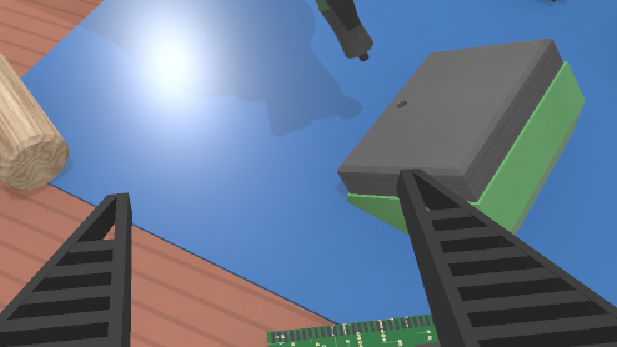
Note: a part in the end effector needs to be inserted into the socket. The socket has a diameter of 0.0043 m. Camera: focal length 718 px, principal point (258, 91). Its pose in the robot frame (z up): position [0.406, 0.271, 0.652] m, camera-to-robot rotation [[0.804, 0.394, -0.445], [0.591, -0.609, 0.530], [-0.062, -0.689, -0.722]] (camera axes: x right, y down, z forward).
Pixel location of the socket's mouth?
(401, 104)
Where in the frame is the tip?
(365, 58)
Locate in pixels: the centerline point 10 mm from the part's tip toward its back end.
(353, 37)
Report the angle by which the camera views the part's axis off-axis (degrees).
63
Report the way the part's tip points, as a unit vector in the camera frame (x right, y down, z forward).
[0.50, 0.76, 0.41]
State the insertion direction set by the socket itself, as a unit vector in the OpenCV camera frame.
[0.50, 0.79, 0.35]
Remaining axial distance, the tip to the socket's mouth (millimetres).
23 mm
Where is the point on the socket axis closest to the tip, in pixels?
(374, 54)
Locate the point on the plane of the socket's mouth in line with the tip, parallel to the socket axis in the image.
(392, 107)
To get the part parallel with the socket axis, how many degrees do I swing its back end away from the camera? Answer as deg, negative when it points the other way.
4
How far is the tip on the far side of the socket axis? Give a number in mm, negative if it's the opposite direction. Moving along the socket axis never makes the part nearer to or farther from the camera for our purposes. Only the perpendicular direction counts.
1
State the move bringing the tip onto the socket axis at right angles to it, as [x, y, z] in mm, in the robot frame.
[2.6, 2.0, 1.8]
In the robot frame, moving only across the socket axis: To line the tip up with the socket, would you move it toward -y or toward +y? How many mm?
2 mm +y
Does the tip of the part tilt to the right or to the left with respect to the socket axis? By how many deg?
0°
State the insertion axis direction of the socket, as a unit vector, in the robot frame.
[0.56, 0.00, -0.83]
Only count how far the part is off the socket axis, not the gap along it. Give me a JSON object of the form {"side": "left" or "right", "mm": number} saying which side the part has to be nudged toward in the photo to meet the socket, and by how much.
{"side": "right", "mm": 4}
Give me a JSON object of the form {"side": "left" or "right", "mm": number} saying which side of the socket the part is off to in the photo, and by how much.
{"side": "left", "mm": 4}
